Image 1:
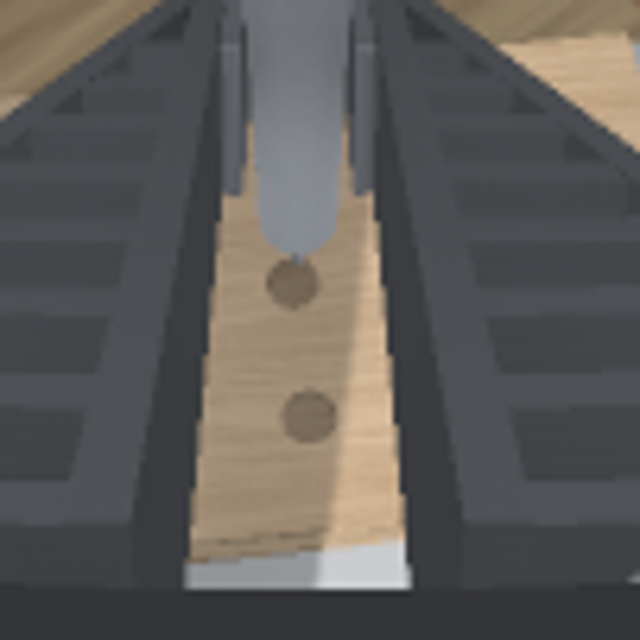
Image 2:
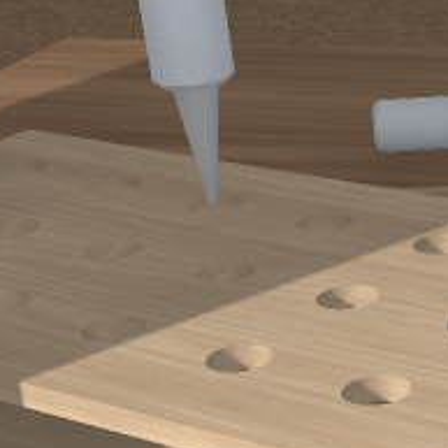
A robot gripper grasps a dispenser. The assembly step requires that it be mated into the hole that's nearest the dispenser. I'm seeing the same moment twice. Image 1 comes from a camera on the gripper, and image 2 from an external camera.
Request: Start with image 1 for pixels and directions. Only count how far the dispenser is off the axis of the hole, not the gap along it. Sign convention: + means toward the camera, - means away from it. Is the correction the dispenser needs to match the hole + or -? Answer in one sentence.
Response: The correction is -.
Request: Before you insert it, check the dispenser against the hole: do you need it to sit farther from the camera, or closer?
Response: Farther
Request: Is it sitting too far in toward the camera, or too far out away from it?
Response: Too far in toward the camera
